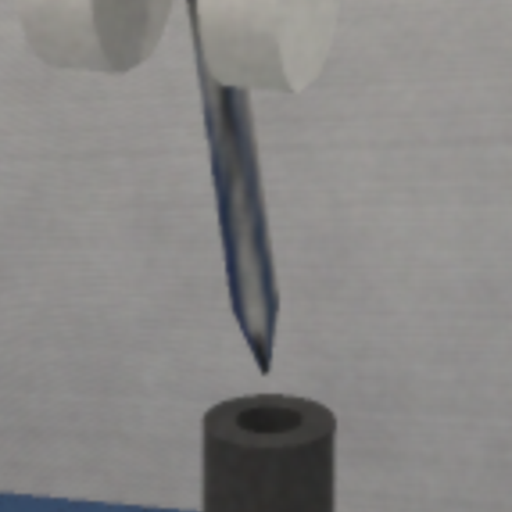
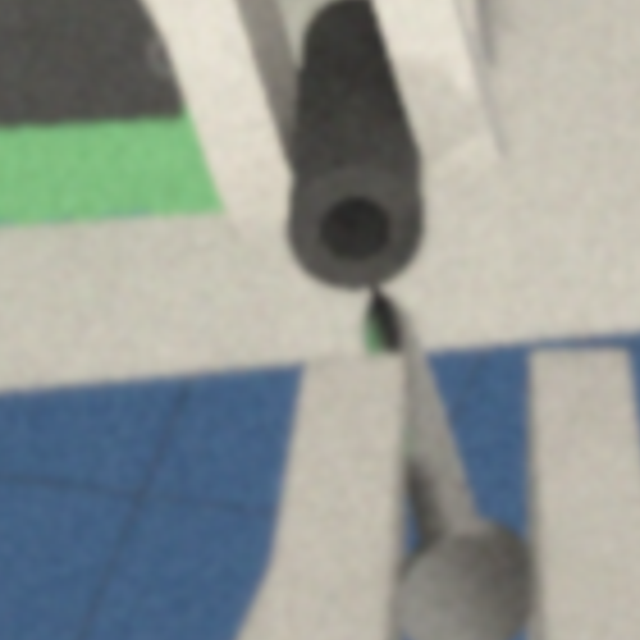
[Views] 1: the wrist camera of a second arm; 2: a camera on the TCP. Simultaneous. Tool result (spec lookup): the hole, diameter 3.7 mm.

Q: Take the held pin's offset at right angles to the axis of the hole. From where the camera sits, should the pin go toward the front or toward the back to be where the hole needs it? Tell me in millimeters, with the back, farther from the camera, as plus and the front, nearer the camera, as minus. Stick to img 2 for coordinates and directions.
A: -2.6 mm
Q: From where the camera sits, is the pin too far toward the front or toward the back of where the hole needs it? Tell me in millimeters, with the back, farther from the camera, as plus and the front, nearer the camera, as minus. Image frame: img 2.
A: +2.6 mm
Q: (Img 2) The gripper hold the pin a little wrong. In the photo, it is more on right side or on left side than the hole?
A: Right side
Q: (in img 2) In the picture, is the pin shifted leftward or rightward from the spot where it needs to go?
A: It's shifted rightward.
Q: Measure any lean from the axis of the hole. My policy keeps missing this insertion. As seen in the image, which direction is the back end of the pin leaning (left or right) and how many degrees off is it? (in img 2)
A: Right, 8.3 degrees
